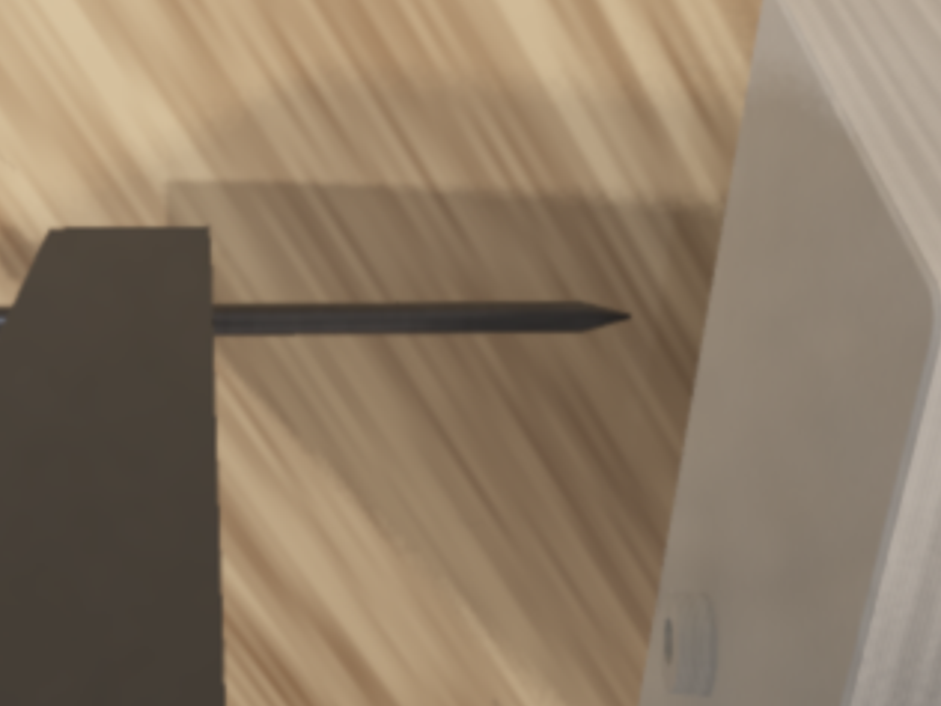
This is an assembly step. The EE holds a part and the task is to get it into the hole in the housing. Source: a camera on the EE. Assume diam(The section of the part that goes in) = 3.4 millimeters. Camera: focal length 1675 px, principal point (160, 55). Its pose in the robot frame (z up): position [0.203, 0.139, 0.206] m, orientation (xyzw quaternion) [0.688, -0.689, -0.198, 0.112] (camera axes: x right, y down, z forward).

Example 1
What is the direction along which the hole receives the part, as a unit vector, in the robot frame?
[-0.03, -1.00, 0.00]

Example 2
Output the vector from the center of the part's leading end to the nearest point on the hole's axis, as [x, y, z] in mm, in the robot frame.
[-15.1, 0.5, 28.5]

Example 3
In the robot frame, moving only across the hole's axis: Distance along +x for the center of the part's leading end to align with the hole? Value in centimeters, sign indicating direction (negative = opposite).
-1.51

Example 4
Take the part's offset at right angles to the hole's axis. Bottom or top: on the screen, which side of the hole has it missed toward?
top

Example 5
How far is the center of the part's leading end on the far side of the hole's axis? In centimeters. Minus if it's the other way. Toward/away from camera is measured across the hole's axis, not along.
1.30
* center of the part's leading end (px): (631, 316)
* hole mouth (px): (668, 641)
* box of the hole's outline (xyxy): [663, 617, 673, 665]
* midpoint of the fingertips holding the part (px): (132, 296)
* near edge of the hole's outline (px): (673, 644)
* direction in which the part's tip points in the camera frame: [1.00, -0.02, -0.04]
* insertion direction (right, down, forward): [0.99, 0.06, -0.11]
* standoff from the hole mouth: 0.14 cm
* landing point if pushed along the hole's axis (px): (645, 317)
